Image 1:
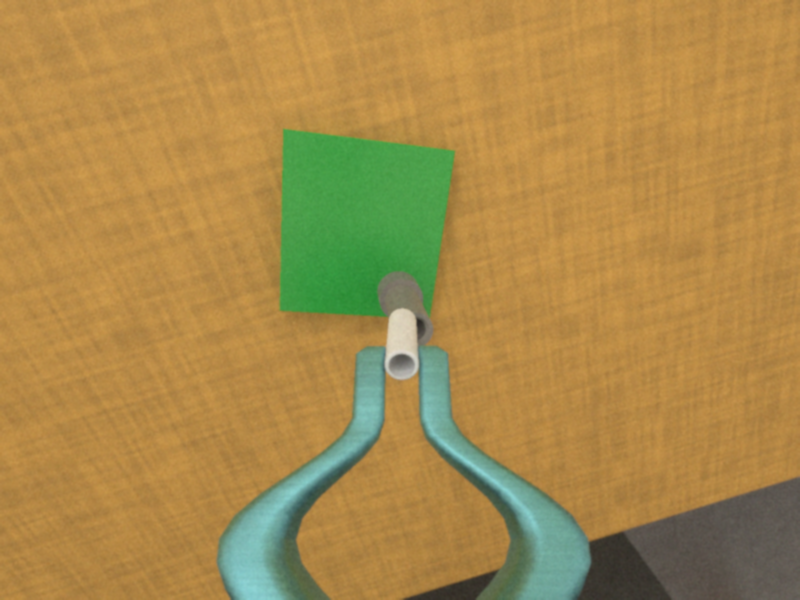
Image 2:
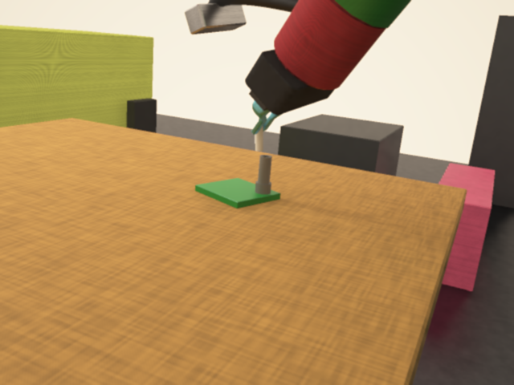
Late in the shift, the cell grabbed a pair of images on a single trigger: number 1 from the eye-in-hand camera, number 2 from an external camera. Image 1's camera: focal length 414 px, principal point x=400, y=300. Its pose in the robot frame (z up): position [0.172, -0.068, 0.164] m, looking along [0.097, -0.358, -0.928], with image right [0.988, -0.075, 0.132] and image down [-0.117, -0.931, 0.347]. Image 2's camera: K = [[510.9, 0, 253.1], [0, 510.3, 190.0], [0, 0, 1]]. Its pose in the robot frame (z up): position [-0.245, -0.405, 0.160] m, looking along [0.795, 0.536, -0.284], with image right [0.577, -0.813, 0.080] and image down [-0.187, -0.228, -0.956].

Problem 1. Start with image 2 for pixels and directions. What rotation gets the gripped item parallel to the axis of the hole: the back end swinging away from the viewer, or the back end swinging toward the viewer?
Away
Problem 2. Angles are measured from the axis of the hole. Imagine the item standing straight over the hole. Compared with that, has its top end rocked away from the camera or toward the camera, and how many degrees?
Toward the camera, 6 degrees.
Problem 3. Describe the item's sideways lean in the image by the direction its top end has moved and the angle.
Left, 5°
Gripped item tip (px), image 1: x=402, y=321
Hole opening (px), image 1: x=413, y=331
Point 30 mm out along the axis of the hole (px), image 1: x=433, y=381
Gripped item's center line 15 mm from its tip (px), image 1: x=402, y=343
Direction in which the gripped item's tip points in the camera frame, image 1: [0.01, -0.35, 0.94]
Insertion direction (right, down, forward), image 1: [-0.13, -0.35, 0.93]
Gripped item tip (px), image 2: x=259, y=150
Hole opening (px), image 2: x=266, y=156
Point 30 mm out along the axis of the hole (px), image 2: x=268, y=127
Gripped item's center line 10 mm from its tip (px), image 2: x=259, y=140
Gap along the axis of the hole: 5.6 mm
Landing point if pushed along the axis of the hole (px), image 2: x=258, y=155
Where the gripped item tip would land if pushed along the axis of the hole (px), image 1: x=399, y=314
